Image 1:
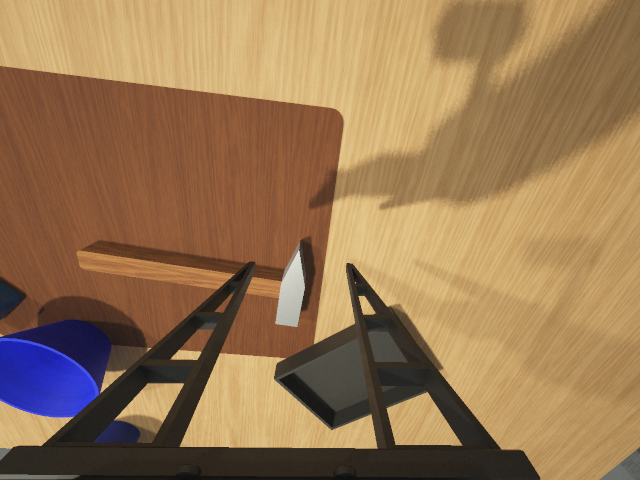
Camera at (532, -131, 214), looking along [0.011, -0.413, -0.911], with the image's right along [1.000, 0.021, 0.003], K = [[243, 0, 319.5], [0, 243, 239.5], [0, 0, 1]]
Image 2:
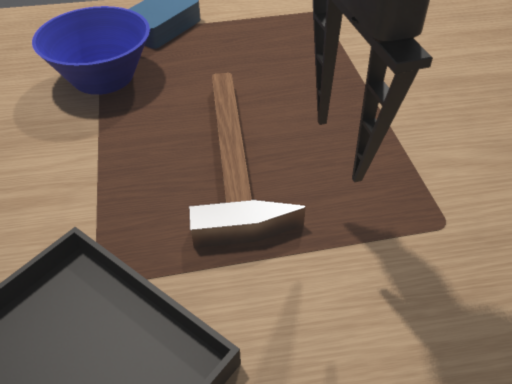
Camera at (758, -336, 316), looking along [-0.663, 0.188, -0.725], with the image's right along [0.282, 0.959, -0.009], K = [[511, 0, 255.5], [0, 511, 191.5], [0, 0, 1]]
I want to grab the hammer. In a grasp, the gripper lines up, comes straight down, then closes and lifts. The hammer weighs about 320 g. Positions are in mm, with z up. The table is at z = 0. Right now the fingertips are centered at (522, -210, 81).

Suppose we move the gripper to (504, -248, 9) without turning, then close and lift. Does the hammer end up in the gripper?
Yes.

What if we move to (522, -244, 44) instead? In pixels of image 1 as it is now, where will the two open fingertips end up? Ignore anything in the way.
(270, 279) and (338, 280)

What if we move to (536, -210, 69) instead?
(281, 256) and (365, 258)

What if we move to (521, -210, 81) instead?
(254, 265) and (345, 266)

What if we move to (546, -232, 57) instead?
(297, 275) and (372, 276)
